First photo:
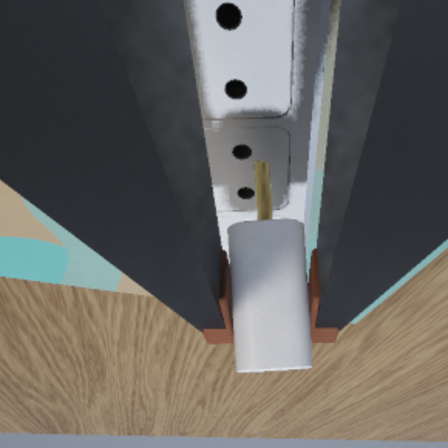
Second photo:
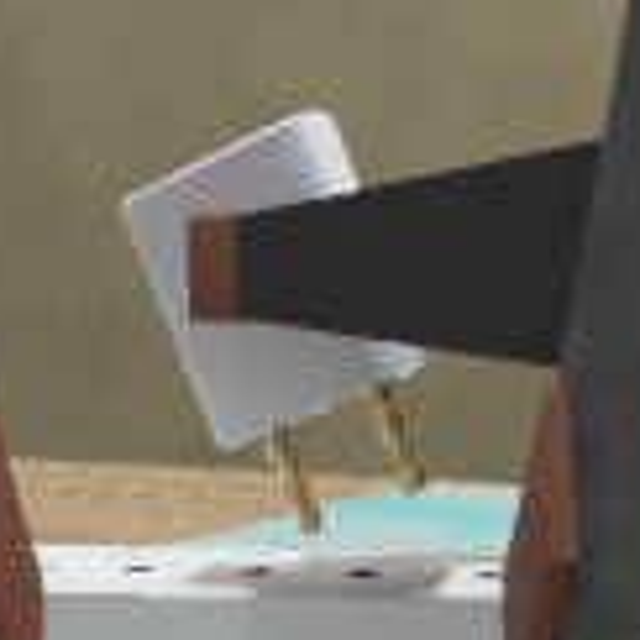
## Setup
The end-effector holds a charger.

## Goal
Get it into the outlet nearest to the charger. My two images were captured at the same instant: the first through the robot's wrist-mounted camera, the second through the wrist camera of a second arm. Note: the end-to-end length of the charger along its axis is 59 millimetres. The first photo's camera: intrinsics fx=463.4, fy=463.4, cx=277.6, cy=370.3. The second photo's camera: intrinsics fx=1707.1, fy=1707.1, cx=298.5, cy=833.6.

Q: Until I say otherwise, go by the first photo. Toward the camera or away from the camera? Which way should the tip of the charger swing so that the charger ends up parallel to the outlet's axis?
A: away
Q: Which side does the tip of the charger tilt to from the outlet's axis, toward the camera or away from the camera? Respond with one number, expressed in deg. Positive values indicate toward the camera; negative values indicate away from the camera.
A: 21
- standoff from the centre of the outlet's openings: 11.3 mm
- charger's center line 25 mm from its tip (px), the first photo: [267, 257]
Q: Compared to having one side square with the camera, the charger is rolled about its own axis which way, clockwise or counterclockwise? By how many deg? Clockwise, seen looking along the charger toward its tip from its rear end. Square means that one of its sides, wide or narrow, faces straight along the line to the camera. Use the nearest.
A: 0 deg
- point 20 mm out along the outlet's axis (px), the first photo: [244, 223]
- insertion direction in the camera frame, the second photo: [0.03, 0.94, 0.33]
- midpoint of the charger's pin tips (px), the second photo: [365, 513]
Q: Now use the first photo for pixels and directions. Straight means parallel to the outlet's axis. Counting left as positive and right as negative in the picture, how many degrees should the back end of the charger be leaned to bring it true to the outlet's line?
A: 2°
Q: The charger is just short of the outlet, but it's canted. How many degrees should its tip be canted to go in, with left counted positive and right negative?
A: -2°
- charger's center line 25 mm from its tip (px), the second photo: [307, 368]
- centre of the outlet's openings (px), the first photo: [244, 174]
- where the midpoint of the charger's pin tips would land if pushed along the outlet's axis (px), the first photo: [261, 146]
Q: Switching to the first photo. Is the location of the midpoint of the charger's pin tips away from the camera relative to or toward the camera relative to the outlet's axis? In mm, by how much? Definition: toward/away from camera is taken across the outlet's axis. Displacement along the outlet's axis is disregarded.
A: 11.7 mm toward
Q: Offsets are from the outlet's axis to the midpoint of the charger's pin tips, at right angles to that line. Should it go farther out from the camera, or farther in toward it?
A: Farther out from the camera, 11.7 mm.
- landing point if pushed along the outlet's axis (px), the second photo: [366, 580]
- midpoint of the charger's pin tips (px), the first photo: [262, 175]
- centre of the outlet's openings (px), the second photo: [310, 572]
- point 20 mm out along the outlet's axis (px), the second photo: [307, 454]
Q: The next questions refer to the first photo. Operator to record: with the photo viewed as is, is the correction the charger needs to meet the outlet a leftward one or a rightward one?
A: Leftward
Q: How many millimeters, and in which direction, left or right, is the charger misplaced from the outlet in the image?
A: 5.8 mm, right
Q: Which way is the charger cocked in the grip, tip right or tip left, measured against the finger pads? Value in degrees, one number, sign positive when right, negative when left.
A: -3
